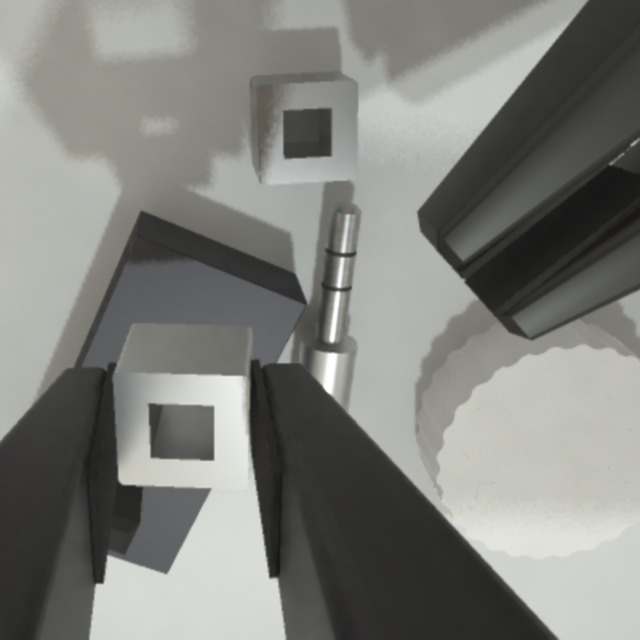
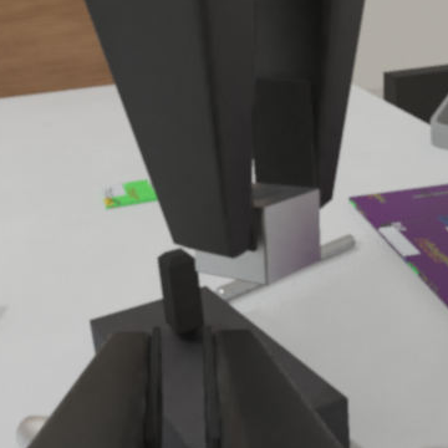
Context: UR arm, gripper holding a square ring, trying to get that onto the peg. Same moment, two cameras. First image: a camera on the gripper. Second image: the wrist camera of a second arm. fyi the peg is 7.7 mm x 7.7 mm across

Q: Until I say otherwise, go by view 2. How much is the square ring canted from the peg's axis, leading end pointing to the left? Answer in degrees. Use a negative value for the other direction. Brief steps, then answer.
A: Leading end at (258, 266)
10 mm back along its center line: (256, 217)
If it were straight, that would be at (254, 219)
The difference has a component of 2.0 px to the right
At about 5.11 px/mm, that's 2.0 / 5.11 = 0.4 mm
Its rear end leans asin(0.4 / 10) = 2° that way, so its leading end points to the left
Answer: 2
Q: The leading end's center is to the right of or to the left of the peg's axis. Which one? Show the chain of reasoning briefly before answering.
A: Leading end at (258, 266), peg at (175, 252)
Gap along the axis ≈ 9.6 mm
Pushed straight on, it lands at (262, 309)
Its miss has a component of 79.1 px to the right
Scale that way ≈ 4.42 px/mm
Offset = 79.1 / 4.42 = 17.9 mm
Answer: right
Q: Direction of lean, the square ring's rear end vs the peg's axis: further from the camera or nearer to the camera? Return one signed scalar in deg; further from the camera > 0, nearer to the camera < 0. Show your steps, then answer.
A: If it were straight, the square ring would be seen about 66° from end-on
It's seen about 73° from end-on
Its rear end leans 73 - 66 = 7° further from the camera, so its leading end points nearer to the camera
Answer: 7
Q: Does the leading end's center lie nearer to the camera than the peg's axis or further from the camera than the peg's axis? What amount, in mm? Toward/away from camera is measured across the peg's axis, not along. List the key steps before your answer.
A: View 2: leading end at (258, 266), peg at (175, 252)
View 1: leading end at (192, 376), peg at (112, 539)
Let g be the gap along the axis, d the offset away from view 2's camera, and s the offset to the right in view 2
s ≈ 17.9 mm
In view 2 it looks -4.9 mm out along the axis: 0.93 g + 0.37 d - 0.02 s = -4.9
In view 1 it looks 9.2 mm across the axis (right is positive): -0.63 d - 0.78 s = 9.2
Solving: g = 9.7 mm, d = -36.8 mm
Answer: 36.8 mm nearer
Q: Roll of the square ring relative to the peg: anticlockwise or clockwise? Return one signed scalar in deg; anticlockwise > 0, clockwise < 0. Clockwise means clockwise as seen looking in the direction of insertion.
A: 24
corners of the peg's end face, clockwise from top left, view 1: (105, 526), (127, 533), (118, 551), (96, 544)
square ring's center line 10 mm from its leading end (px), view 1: (185, 412)
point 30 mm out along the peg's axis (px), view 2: (161, 134)
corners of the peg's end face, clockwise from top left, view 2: (164, 251), (180, 247), (187, 252), (171, 257)
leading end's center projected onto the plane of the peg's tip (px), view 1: (191, 349)
